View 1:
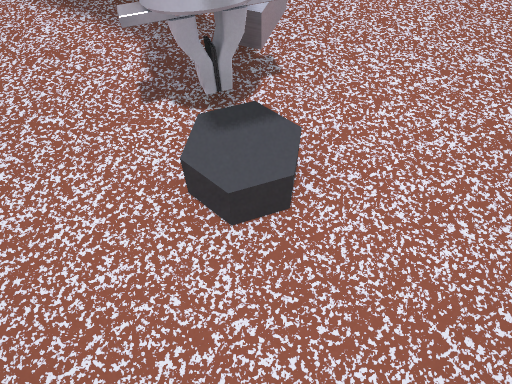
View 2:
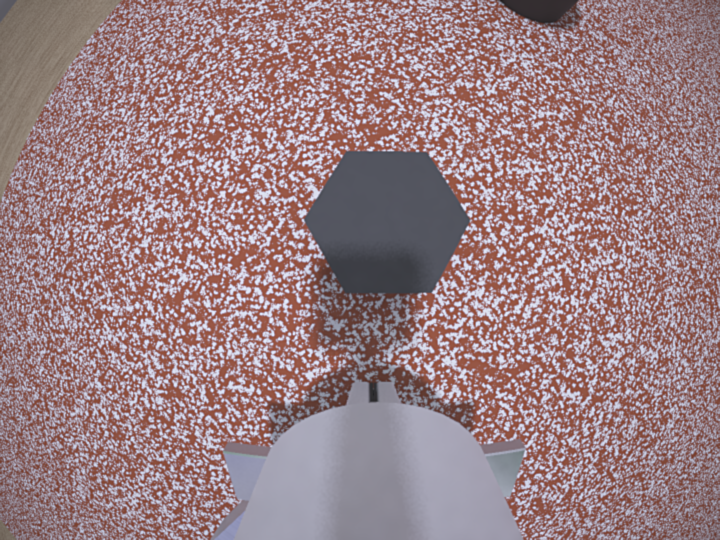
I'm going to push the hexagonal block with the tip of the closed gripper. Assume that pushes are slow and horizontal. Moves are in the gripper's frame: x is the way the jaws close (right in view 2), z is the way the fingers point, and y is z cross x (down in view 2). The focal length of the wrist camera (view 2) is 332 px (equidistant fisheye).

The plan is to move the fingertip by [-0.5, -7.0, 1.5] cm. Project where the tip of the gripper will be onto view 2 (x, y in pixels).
[360, 240]

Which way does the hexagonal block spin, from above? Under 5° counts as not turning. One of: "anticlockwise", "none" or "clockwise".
clockwise

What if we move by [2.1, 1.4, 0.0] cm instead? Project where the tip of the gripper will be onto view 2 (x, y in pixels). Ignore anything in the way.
[417, 426]
